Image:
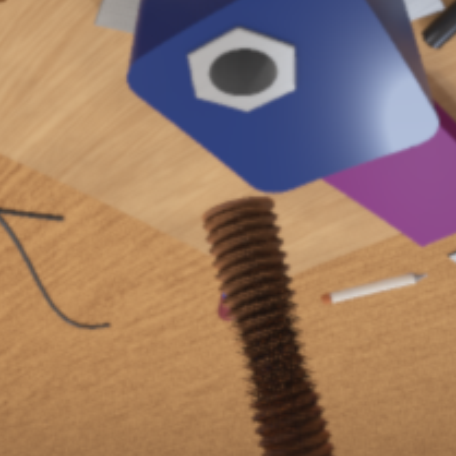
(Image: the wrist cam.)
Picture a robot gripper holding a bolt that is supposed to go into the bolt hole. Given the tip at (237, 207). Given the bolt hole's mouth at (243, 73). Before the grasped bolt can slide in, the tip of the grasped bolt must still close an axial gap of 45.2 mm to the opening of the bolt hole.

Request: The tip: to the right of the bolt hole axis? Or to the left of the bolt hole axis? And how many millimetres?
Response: 1.9 mm left

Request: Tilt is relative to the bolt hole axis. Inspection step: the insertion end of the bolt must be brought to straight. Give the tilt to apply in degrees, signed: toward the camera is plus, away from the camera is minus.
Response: -21°

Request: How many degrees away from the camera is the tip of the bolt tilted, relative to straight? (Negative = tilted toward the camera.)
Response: -21°

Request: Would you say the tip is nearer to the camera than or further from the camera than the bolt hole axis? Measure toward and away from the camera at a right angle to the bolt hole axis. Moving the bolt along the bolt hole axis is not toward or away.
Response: nearer

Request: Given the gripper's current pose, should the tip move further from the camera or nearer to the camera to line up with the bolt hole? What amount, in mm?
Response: 2.5 mm further

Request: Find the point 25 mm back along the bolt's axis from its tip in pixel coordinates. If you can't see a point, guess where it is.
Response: (265, 323)

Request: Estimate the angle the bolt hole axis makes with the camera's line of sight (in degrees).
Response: 42

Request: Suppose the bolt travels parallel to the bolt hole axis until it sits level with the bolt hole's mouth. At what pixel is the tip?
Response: (235, 66)
